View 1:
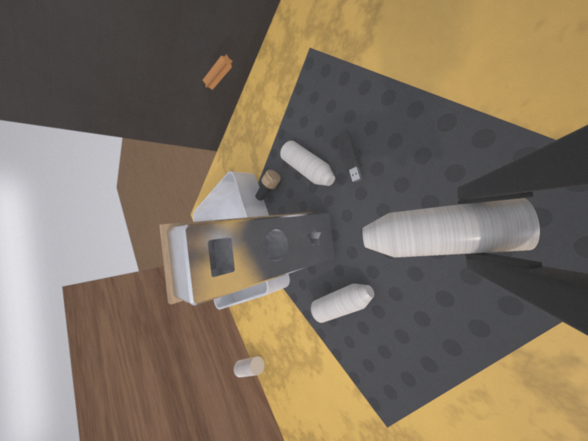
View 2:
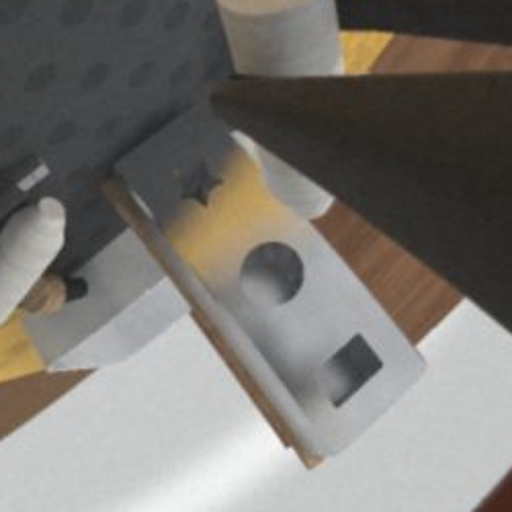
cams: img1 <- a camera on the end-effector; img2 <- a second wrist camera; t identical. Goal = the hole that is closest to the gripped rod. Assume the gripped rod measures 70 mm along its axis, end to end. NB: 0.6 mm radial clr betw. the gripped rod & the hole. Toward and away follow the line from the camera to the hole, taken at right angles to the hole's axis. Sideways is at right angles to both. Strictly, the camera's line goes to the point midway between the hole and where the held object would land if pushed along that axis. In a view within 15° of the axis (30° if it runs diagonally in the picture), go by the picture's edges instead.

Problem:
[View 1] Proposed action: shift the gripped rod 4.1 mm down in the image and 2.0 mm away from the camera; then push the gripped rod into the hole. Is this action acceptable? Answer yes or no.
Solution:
No. Tilt the gripped rod's rear end 4° down in the image and 22° towards the camera, pivoting on its tip. Then make that move, and guide it straight in.
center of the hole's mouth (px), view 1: (276, 245)
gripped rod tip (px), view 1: (364, 237)
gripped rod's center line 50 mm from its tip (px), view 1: (470, 228)
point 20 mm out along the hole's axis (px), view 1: (294, 245)
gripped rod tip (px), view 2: (310, 201)
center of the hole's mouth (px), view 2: (272, 273)
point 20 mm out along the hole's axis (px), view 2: (281, 256)
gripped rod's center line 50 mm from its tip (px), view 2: (287, 54)
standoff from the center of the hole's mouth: 77.3 mm
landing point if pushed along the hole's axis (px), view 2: (266, 283)
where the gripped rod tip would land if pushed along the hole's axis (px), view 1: (274, 240)
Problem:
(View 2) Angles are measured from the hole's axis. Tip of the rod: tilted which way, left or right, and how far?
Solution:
21° to the right
